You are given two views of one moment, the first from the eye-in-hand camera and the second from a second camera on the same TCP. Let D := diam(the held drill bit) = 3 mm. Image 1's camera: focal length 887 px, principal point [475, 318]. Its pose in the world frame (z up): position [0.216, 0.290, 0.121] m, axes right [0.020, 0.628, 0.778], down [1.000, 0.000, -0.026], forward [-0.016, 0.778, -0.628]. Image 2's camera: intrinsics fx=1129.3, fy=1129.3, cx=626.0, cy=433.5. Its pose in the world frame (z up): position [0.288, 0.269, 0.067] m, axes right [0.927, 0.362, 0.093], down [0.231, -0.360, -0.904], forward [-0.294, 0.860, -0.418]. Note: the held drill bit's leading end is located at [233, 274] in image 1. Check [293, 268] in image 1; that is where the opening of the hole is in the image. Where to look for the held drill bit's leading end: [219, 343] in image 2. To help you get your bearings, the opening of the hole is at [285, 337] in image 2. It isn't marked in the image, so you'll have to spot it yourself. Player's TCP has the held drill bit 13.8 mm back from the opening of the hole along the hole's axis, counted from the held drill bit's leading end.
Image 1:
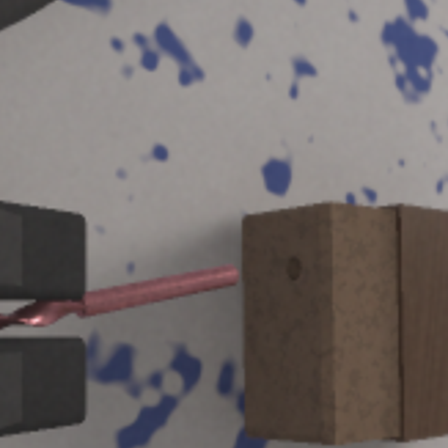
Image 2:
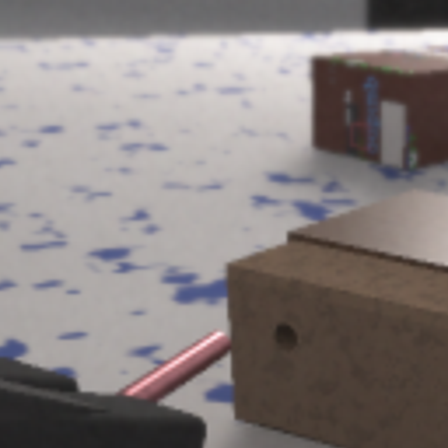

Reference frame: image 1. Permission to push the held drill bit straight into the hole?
No. Swing the held drill bit's back end 11.8° up in the image, pivoting on its leading end. Move the held drill bit 1.3 mm up in the image and 4.0 mm away from the camera. Then push it straight in.
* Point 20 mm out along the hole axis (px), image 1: [176, 262]
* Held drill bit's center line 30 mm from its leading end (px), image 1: [13, 319]
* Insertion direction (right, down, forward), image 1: [0.63, 0.00, 0.78]
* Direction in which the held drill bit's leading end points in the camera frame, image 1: [0.61, -0.21, 0.77]
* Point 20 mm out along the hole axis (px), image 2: [171, 390]
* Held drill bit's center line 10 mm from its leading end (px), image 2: [172, 374]
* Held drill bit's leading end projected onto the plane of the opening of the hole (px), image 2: [296, 310]
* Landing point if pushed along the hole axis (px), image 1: [310, 278]
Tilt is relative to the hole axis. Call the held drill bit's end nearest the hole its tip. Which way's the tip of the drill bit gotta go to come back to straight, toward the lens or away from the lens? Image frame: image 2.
Toward
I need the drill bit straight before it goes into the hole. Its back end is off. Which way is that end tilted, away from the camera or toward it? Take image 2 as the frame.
Toward the camera.
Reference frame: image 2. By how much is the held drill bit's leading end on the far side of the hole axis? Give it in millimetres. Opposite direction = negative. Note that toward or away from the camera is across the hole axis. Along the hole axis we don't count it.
-3.4
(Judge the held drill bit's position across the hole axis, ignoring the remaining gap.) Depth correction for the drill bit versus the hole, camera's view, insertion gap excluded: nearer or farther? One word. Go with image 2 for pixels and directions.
farther
